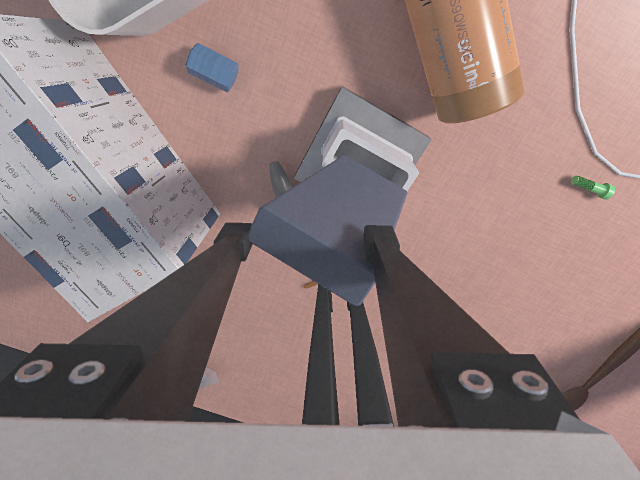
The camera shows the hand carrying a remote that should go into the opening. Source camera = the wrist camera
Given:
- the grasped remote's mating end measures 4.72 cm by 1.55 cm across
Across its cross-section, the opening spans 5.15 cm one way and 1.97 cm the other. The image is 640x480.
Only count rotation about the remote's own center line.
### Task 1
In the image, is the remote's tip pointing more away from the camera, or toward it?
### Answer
Away

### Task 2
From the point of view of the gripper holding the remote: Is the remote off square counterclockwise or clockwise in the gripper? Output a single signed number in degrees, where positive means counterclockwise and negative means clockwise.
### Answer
-27
